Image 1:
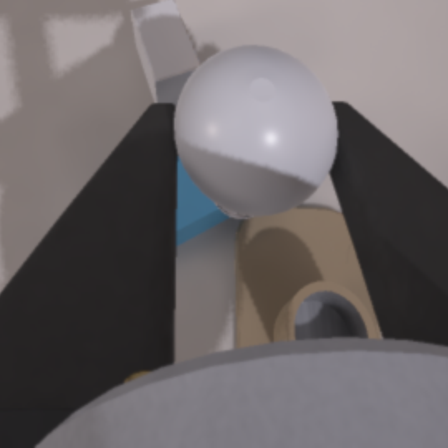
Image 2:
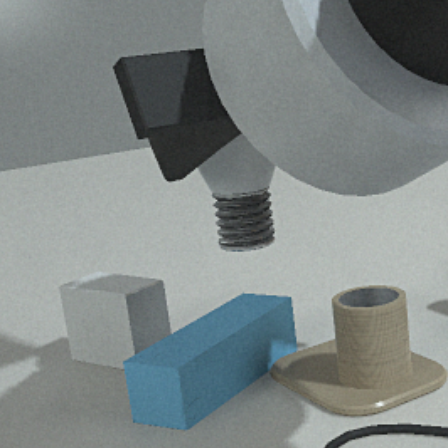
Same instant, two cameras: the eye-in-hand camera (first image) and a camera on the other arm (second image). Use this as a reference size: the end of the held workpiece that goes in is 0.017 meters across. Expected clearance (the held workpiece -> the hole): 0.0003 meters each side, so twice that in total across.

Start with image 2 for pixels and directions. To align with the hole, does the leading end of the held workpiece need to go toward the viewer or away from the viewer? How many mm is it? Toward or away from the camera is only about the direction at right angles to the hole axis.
13 mm toward
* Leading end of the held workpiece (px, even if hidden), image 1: (240, 184)
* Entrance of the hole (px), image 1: (331, 334)
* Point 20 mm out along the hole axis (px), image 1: (351, 325)
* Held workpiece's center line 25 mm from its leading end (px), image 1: (249, 147)
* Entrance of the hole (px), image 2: (368, 297)
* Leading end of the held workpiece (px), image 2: (247, 244)
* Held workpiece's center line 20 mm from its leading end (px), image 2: (239, 177)
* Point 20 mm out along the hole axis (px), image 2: (362, 230)
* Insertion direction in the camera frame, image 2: [0.07, 0.96, 0.27]
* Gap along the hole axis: 16 mm
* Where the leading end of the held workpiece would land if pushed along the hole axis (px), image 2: (254, 295)
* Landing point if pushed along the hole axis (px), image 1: (236, 202)
